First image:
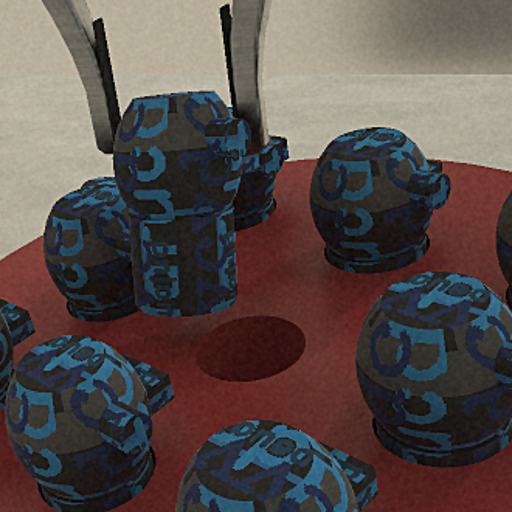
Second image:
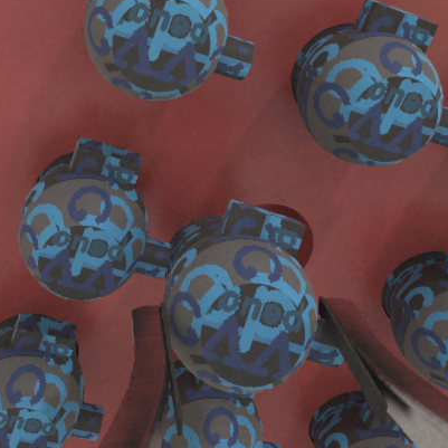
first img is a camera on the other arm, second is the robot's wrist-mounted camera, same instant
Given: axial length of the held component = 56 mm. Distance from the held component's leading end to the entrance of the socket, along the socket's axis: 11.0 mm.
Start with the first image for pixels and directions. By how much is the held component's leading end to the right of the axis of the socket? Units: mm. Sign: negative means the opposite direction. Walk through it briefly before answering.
Tip at [186, 303], socket at [249, 347]
Gap along the axis ≈ 11.0 mm
Pushed straight in, it lands at [193, 335]
Its miss has a component of 51.9 px left
Scale that way ≈ 3.69 px/mm
Offset = 51.9 / 3.69 = 14.1 mm
Answer: -14.1
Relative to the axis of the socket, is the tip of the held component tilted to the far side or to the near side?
Near side
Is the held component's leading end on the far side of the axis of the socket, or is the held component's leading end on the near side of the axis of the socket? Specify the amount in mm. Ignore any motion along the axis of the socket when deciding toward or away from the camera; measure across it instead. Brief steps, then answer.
The first image: tip at [186, 303], socket at [249, 347]
The second image: tip at [212, 263], socket at [265, 247]
Let g be the gap along the axis, d the offset away from the first image's camera, and s the offset to the right in the first image
s ≈ -14.1 mm
In the first image it looks 15.1 mm out along the axis: 0.81 g + 0.58 d + 0.02 s = 15.1
In the second image it looks -1.2 mm out along the axis: 0.57 g - 0.82 d - 0.1 s = -1.2
Solving: g = 11.2 mm, d = 10.9 mm
Answer: Far side, 10.9 mm
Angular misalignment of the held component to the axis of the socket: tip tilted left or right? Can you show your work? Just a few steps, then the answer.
Tip at [186, 303]
50 mm back along its center line: [174, 118]
If it were straight, that would be at [147, 136]
The difference has a component of 29.7 px right
At about 3.99 px/mm, that's 29.7 / 3.99 = 7.4 mm
Its back end leans asin(7.4 / 50) = 9° that way, so its tip points left
Answer: Left
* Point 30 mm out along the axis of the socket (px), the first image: [230, 252]
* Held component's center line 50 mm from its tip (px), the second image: [247, 325]
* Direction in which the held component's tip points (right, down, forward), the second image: [-0.06, -0.03, 1.00]
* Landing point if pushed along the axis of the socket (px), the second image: [207, 242]
